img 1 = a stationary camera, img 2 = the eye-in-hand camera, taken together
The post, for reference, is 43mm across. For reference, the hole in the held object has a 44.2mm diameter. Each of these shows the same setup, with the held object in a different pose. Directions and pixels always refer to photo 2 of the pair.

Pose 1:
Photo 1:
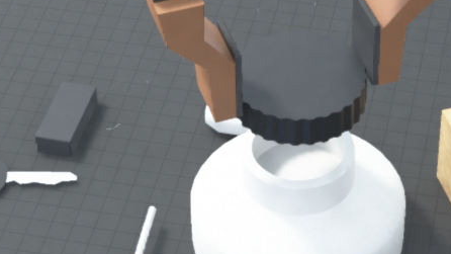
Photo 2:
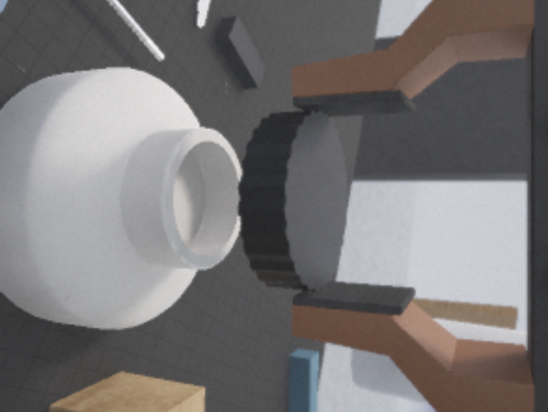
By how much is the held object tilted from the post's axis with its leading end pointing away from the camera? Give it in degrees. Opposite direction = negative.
0
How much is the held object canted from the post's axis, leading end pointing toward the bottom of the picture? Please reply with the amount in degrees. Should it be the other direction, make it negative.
0
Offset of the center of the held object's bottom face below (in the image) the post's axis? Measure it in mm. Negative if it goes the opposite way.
0.0
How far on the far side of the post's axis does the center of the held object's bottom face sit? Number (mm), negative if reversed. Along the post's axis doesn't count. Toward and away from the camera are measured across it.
0.0
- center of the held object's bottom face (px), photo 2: (281, 199)
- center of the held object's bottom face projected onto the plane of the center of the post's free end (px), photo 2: (210, 198)

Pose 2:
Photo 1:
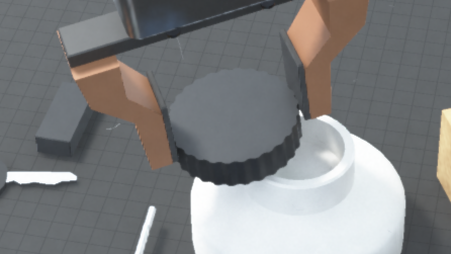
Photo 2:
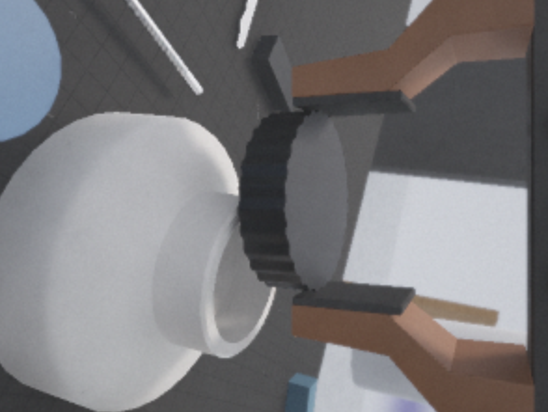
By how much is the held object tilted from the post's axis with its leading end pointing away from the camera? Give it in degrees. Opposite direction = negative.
2
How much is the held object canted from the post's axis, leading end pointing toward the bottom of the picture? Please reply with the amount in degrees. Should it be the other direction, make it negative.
6
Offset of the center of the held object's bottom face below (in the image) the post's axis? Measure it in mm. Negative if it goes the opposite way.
-22.5
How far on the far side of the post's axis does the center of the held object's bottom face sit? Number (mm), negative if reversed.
5.4
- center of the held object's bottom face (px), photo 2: (281, 199)
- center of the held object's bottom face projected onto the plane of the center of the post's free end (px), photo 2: (272, 198)

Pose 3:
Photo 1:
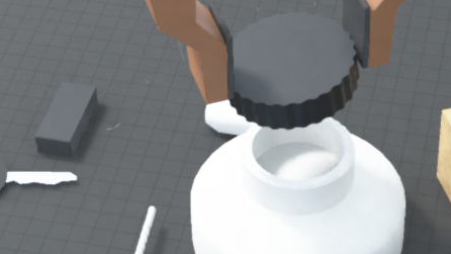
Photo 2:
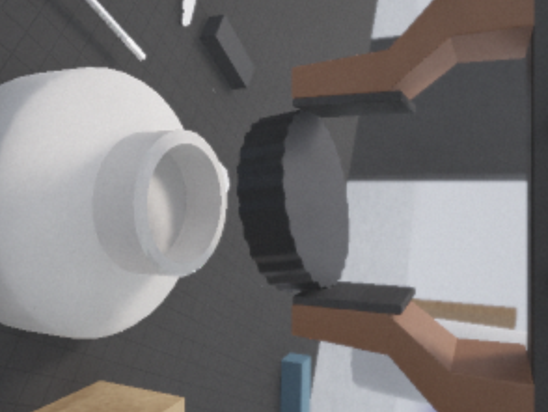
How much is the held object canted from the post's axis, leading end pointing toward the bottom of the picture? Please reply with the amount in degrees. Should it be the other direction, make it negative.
8
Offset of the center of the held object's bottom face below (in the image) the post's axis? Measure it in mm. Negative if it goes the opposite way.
-0.4
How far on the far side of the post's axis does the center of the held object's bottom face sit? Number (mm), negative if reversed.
6.5
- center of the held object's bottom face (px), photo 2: (282, 203)
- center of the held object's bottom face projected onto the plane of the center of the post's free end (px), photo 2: (201, 201)

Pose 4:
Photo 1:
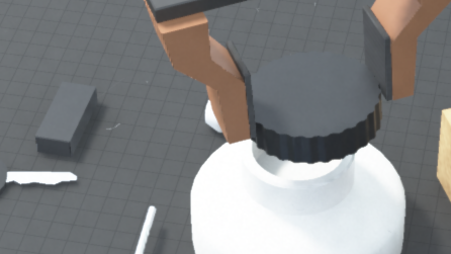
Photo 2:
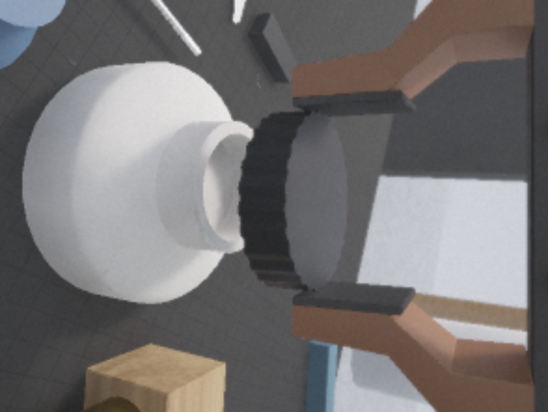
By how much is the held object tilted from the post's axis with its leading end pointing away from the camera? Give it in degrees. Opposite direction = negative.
-4
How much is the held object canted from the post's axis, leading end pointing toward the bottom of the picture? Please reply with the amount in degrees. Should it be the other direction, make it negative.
3
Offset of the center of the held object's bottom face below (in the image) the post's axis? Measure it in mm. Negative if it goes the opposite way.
2.8
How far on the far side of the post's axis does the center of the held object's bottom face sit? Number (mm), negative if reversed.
-9.8
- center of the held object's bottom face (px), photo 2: (281, 199)
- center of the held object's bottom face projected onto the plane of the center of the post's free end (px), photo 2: (218, 195)

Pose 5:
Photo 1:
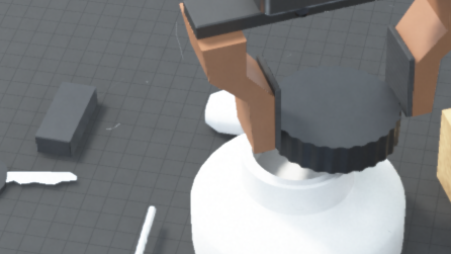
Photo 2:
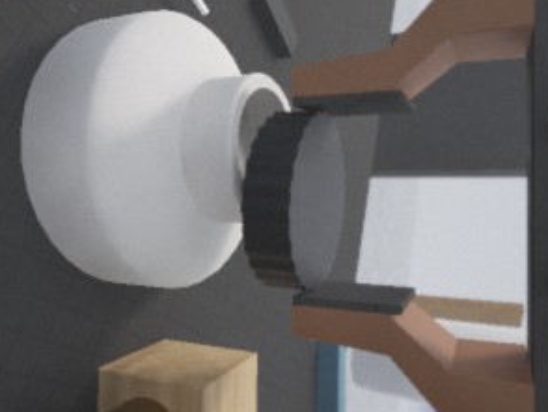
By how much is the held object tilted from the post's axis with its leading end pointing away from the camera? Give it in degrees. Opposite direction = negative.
-2
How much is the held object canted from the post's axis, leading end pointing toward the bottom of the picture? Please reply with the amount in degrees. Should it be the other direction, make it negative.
-3
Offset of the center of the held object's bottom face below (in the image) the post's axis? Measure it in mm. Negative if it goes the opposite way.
14.0
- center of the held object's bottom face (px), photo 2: (281, 198)
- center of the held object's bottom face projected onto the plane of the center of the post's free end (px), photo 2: (269, 198)

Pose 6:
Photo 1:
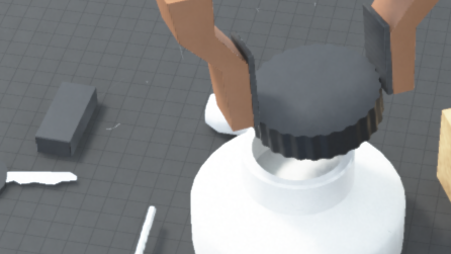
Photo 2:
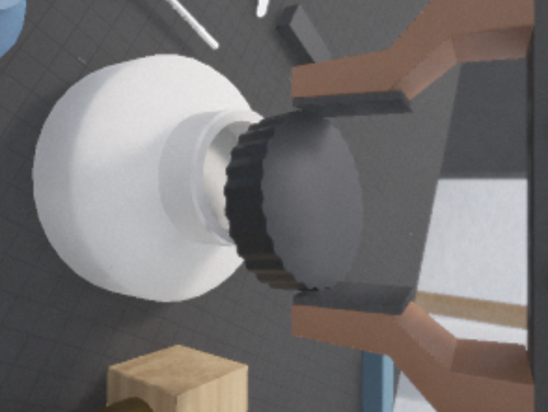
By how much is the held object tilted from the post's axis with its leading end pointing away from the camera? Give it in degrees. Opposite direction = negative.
0
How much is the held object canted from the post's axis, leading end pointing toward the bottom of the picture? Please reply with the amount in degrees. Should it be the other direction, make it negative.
7
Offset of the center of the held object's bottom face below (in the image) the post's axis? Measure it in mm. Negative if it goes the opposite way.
7.3
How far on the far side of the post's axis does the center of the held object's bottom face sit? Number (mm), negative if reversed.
-0.1
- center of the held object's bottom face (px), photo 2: (285, 202)
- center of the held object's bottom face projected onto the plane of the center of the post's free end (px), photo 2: (245, 201)
